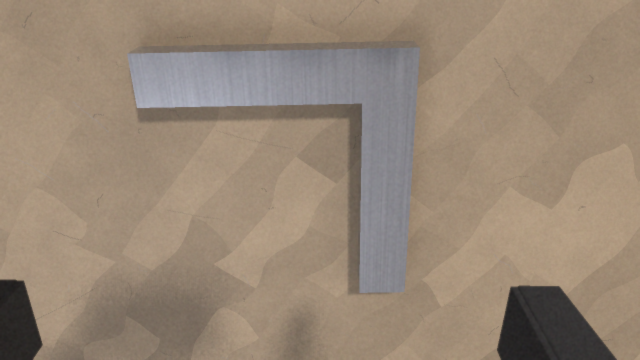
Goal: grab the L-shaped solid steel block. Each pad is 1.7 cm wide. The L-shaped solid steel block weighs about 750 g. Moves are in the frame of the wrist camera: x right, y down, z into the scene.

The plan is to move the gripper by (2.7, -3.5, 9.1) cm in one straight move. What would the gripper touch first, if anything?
Nothing

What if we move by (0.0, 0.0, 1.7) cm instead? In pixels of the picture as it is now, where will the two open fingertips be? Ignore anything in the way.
(72, 295) and (478, 300)

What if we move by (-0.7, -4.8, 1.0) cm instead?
(27, 94) and (455, 100)

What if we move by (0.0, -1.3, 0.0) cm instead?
(34, 253) and (502, 259)

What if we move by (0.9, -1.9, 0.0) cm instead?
(78, 222) and (546, 228)

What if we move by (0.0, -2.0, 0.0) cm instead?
(34, 216) and (502, 222)

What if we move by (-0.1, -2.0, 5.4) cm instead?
(125, 206) and (438, 210)

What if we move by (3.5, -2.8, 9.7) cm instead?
(255, 180) and (502, 183)
